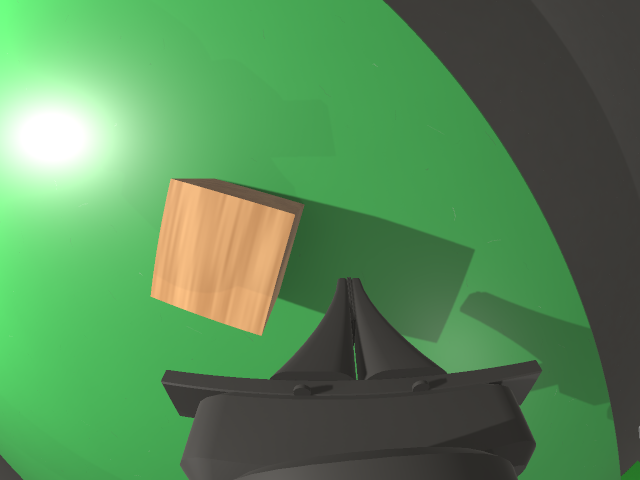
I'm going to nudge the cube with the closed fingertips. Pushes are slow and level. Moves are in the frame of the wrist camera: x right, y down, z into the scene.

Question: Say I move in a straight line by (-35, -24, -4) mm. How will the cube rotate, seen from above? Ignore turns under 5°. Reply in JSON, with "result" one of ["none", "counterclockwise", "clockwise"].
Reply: {"result": "counterclockwise"}
